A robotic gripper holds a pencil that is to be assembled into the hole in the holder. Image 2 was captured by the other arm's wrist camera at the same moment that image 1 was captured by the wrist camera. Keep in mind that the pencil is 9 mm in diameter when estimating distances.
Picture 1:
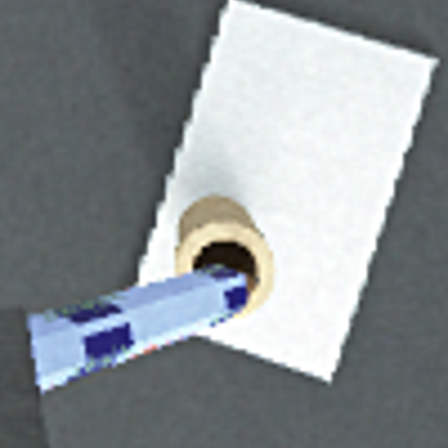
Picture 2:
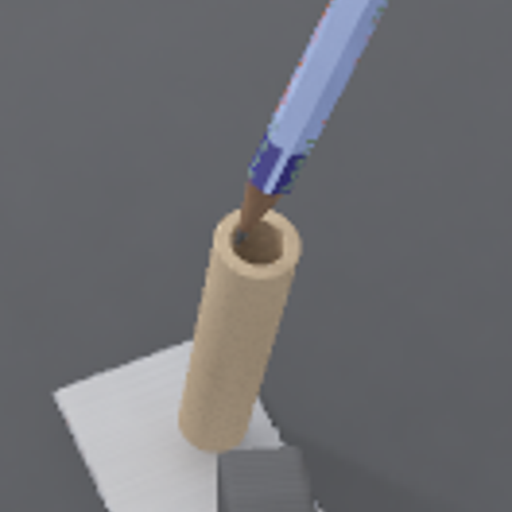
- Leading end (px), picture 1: (257, 280)
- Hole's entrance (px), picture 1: (225, 271)
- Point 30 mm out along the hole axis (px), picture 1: (230, 291)
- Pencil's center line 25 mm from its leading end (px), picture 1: (204, 298)
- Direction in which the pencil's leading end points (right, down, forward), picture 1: [0.55, 0.02, 0.84]
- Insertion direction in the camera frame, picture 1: [0.20, 0.04, 0.98]
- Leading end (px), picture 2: (236, 244)
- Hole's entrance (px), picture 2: (258, 241)
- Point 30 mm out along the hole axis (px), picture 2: (281, 149)
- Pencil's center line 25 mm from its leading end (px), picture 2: (285, 146)
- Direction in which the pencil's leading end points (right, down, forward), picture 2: [-0.28, 0.74, 0.62]
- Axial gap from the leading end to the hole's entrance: 3 mm
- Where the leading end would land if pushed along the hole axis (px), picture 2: (234, 251)
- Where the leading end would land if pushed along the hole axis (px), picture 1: (257, 278)
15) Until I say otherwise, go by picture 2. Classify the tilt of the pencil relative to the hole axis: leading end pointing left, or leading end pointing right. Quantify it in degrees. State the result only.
11° left
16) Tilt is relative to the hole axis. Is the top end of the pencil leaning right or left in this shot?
Right.
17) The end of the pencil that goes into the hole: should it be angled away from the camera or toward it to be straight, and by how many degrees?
Away from the camera, 19°
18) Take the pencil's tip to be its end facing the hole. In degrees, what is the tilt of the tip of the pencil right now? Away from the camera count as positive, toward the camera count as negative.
-19°
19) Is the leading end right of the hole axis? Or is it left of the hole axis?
Left
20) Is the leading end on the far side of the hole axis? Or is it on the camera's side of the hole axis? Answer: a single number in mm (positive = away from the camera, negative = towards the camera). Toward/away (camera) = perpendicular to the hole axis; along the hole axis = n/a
-4
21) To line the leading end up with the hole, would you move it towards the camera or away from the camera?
Away
